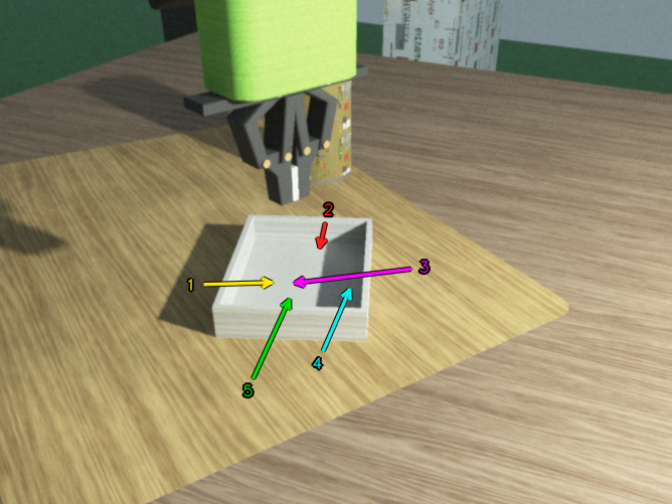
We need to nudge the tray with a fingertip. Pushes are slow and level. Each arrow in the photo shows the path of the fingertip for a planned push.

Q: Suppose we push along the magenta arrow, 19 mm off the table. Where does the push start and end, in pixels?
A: From (410, 269) to (295, 282)

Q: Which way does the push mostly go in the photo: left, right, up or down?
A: left

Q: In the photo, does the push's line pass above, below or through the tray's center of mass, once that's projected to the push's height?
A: Below it

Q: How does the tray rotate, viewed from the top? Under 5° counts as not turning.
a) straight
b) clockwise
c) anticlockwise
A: b
